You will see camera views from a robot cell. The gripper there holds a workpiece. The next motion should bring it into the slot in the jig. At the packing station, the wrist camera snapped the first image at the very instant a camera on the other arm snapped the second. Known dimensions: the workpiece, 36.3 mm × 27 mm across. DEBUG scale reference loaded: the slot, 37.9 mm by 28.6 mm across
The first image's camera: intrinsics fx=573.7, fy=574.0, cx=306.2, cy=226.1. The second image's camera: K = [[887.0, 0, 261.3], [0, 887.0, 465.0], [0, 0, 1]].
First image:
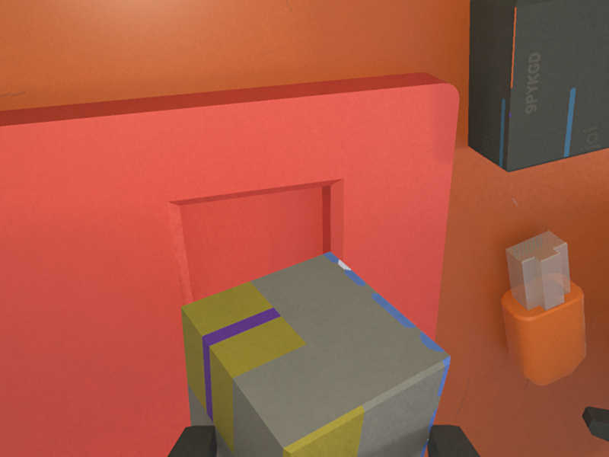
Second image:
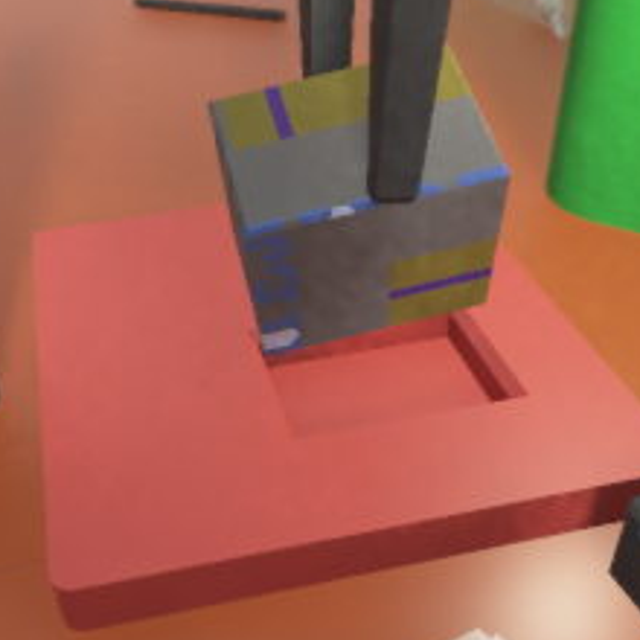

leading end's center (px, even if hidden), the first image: [257, 356]
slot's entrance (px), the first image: [265, 286]
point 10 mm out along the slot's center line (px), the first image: [276, 315]
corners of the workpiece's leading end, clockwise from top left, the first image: [183, 306], [324, 253], [311, 392], [195, 452]
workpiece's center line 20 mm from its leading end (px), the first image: [324, 440]
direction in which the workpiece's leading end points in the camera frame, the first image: [-0.56, -0.49, 0.67]
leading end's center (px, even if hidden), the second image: [354, 269]
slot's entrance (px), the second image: [378, 361]
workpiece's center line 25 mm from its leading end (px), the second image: [351, 155]
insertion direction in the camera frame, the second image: [0.05, 0.74, 0.67]
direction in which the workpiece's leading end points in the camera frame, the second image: [0.11, 0.45, 0.88]
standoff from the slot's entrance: 16 mm
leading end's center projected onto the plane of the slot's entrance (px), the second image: [352, 349]
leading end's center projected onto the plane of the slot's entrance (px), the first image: [242, 303]

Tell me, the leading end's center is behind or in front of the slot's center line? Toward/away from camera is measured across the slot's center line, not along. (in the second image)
behind

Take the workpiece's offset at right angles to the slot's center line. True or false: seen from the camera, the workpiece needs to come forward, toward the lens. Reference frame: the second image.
True

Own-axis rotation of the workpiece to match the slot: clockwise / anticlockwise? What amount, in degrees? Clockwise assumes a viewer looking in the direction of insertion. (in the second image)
anticlockwise, 1.8°

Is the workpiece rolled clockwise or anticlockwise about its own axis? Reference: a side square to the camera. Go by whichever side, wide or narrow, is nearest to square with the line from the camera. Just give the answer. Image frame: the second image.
anticlockwise

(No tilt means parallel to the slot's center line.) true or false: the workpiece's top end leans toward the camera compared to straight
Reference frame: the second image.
true

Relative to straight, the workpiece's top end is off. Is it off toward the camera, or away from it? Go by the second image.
toward

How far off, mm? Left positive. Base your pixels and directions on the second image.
5 mm

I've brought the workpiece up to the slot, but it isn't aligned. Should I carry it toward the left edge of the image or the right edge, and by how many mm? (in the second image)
The right edge, 5 mm

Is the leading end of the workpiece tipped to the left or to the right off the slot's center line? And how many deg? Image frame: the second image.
right, 1.1°

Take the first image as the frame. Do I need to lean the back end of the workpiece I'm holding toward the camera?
Yes.

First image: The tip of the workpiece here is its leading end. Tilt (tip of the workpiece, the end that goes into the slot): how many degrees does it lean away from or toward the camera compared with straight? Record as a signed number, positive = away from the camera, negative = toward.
-11.5°
